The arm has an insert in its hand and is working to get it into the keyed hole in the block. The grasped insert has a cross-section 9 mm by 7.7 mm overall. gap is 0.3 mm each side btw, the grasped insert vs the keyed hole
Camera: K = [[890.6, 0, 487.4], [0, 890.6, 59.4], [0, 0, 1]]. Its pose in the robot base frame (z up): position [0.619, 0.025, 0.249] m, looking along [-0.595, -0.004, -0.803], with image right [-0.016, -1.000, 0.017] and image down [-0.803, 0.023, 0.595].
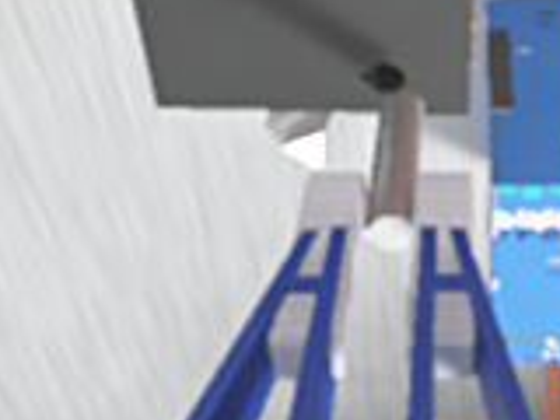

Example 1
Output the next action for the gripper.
Swing the insert's tail end 5° away from the camera, pivoting on its tip. Shift the insert 4.7 mm left and 1.0 mm away from the camera. Then guide it straight in.
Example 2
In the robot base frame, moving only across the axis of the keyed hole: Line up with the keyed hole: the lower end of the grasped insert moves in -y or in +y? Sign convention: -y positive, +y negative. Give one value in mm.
-4.8
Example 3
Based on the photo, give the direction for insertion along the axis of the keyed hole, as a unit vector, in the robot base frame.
[0.00, 0.00, -1.00]
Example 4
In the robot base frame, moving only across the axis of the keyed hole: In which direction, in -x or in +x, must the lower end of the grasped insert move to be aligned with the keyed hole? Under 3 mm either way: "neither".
neither
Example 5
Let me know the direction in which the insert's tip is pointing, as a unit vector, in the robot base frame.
[-0.09, 0.01, -1.00]
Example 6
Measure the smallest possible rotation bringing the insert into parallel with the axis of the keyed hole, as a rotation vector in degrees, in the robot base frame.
[0, -5, 0]
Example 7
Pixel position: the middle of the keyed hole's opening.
[386, 79]
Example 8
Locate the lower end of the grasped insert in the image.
[405, 106]
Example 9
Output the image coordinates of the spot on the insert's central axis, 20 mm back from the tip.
[399, 166]
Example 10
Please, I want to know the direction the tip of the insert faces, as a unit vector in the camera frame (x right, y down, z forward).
[-0.02, -0.52, 0.85]
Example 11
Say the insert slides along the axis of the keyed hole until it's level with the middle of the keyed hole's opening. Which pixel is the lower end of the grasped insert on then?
[408, 77]
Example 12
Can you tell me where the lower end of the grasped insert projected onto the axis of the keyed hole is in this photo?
[382, 108]
